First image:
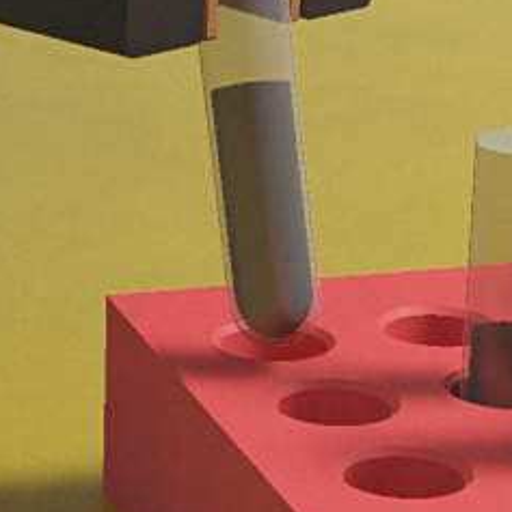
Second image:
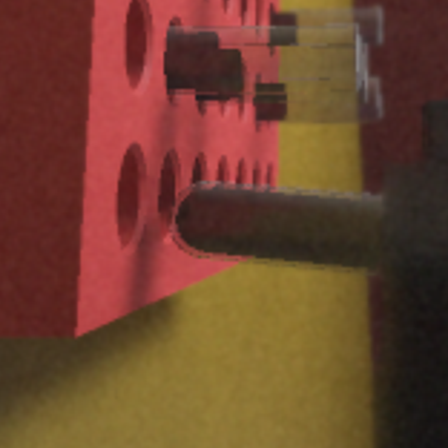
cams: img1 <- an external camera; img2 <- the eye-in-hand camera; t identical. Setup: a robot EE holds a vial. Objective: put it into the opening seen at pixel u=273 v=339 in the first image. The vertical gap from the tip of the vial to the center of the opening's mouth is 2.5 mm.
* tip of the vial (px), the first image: [279, 344]
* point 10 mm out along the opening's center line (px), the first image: [277, 242]
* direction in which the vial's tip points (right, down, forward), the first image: [0.12, 0.98, 0.18]
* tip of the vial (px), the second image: [172, 216]
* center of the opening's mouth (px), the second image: [132, 197]
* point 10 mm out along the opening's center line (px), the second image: [223, 196]
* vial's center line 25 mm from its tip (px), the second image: [378, 235]
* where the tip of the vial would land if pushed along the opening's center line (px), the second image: [150, 216]
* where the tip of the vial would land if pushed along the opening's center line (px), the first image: [278, 369]

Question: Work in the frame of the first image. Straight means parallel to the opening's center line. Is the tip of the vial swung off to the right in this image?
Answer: Yes.

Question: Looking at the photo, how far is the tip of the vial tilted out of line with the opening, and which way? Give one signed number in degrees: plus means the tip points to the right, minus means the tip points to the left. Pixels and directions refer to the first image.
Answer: 8.5°

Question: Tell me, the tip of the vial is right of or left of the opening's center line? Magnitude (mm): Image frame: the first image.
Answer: right, 1 mm

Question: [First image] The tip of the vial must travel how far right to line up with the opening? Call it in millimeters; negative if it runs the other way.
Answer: -1

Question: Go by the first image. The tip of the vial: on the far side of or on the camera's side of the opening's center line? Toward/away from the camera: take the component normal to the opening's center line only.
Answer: camera's side

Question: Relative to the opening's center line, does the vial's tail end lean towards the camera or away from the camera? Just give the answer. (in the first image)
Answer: away
